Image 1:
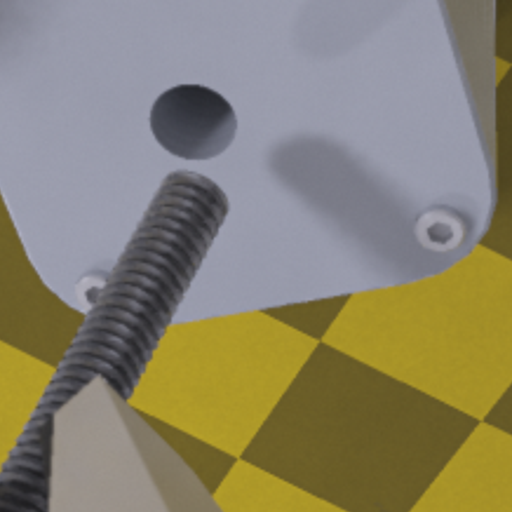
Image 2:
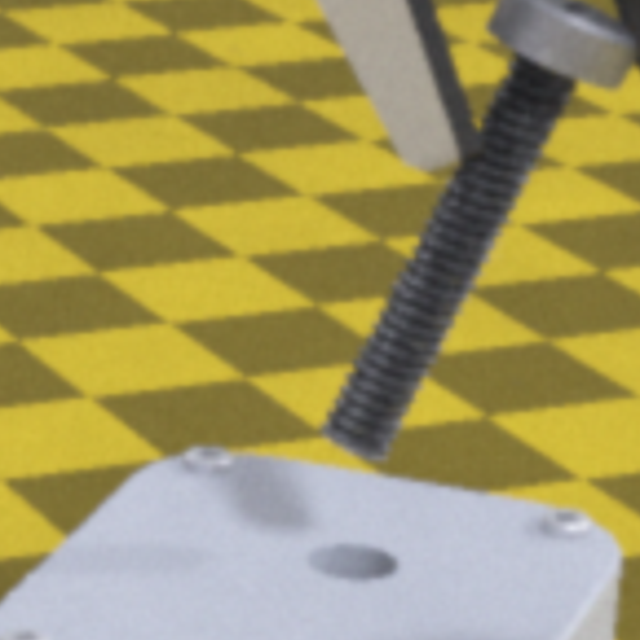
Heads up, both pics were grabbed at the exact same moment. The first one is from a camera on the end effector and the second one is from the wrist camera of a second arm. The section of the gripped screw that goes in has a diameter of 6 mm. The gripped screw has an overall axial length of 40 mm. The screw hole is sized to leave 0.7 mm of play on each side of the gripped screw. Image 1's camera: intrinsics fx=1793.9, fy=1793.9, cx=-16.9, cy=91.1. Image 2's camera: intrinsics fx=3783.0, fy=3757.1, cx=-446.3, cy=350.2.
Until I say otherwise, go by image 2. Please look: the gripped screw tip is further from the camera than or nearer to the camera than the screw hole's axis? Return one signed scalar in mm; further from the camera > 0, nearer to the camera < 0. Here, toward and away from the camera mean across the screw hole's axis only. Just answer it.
1.7
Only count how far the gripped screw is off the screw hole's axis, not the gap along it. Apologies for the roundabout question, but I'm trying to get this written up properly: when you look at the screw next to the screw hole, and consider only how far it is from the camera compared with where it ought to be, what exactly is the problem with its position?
It's too far from the camera
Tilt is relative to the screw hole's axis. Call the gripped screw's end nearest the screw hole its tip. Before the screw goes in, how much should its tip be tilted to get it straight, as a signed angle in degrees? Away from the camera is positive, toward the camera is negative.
+6°
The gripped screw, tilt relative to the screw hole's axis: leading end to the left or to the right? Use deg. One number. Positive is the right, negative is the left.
-22
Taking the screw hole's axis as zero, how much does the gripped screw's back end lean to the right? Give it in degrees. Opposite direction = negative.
22
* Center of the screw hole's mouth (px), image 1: x=193, y=122
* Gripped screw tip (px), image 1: x=196, y=194
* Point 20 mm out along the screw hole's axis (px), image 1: x=157, y=253
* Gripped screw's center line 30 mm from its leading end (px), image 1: x=32, y=495
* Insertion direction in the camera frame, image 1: [0.23, -0.48, 0.85]
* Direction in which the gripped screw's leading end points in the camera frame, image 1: [0.45, -0.67, 0.58]
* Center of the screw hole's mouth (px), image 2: x=352, y=562
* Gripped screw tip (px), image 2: x=351, y=444
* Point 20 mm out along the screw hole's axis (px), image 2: x=368, y=333
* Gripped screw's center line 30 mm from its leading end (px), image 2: x=521, y=117
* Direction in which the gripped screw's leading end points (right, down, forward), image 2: [-0.38, 0.87, 0.31]
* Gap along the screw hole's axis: 9.7 mm
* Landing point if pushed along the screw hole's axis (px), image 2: x=343, y=553
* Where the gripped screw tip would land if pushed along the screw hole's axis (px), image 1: x=211, y=134
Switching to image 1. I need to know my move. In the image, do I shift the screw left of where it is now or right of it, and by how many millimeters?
Left of it, 1.8 mm
